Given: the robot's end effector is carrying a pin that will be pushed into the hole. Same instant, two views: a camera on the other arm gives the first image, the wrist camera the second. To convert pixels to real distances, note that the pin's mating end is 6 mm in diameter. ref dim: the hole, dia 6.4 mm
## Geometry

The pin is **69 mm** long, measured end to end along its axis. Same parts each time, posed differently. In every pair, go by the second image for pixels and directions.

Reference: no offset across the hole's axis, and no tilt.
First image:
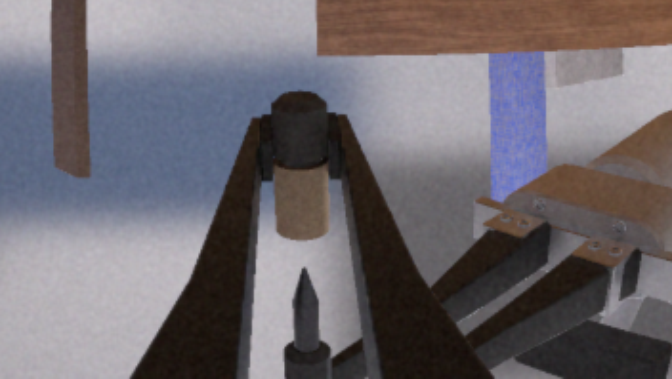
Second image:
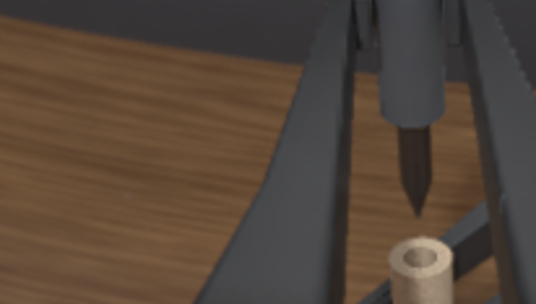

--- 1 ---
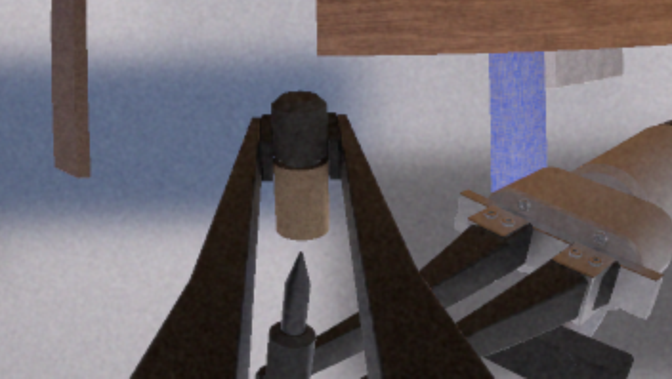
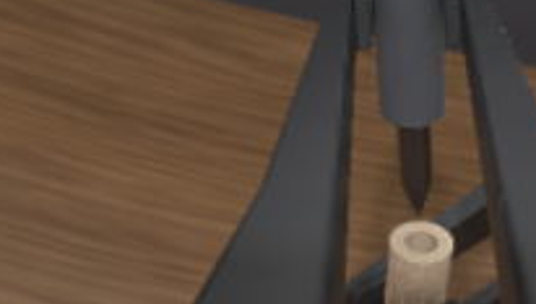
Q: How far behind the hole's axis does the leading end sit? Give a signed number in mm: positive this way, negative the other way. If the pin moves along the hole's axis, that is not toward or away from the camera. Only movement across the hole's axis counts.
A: -0.4

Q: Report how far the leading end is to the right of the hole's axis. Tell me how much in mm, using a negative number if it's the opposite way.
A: -1.2

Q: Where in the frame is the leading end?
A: x=418, y=216

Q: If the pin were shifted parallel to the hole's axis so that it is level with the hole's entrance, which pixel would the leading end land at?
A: x=415, y=242

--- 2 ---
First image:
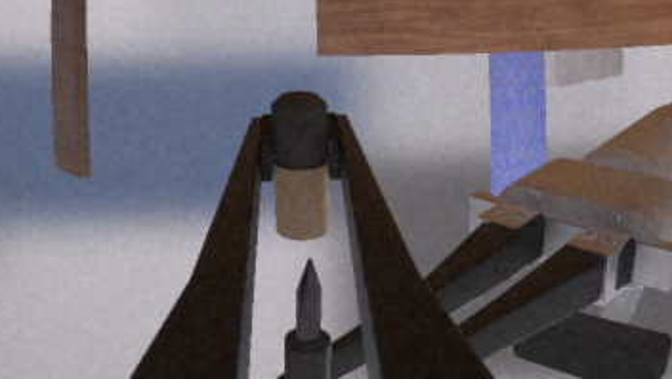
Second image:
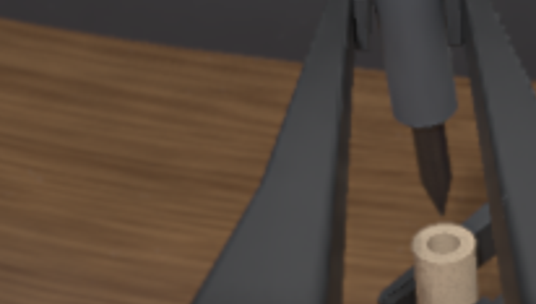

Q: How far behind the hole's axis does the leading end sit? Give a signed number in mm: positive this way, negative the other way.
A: -1.7

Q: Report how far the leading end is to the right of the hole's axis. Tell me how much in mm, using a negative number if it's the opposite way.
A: 0.1

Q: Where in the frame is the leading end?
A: x=442, y=215

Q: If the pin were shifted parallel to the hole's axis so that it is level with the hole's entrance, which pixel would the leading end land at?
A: x=444, y=249

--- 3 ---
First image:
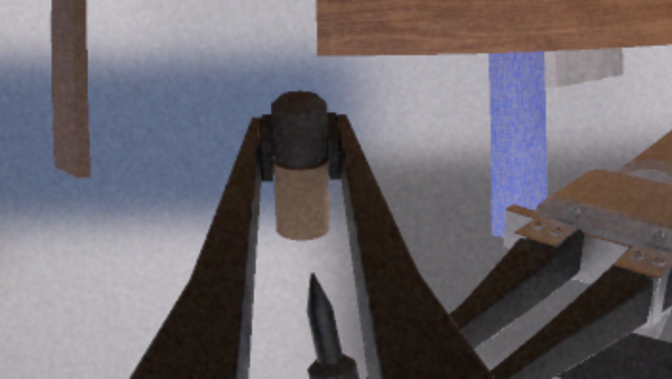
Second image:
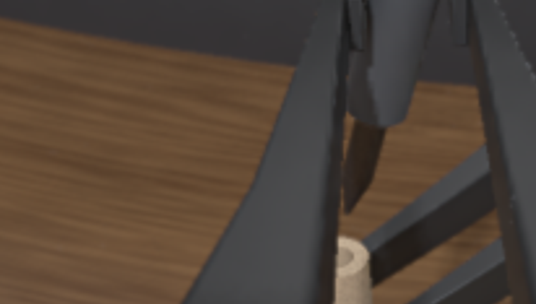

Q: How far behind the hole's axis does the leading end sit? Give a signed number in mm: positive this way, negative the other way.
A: -0.4

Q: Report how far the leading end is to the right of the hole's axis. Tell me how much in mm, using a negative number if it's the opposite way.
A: 2.6

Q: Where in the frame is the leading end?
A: x=346, y=214

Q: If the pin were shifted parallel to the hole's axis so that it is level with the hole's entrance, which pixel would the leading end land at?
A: x=350, y=257

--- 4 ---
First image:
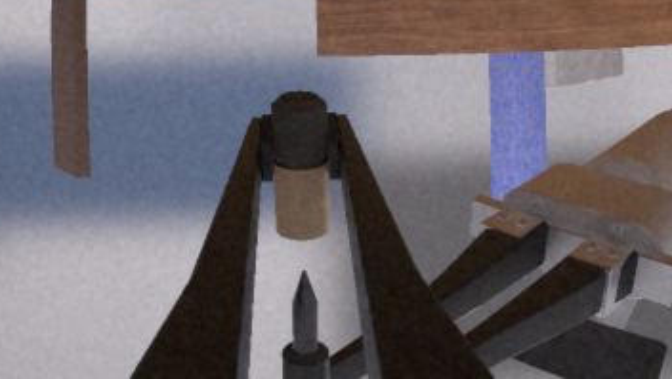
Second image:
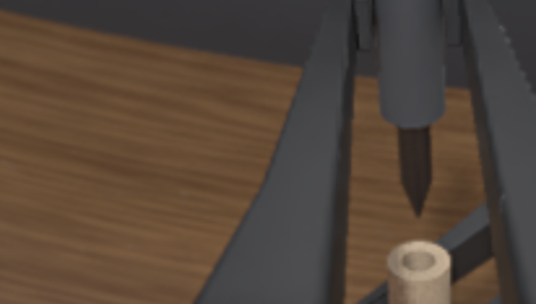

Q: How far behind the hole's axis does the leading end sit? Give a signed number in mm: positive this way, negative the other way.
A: 0.1

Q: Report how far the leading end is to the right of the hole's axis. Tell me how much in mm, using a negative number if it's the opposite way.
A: 0.1

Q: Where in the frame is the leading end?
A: x=418, y=216

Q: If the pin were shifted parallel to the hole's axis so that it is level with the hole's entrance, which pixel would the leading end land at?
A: x=418, y=260
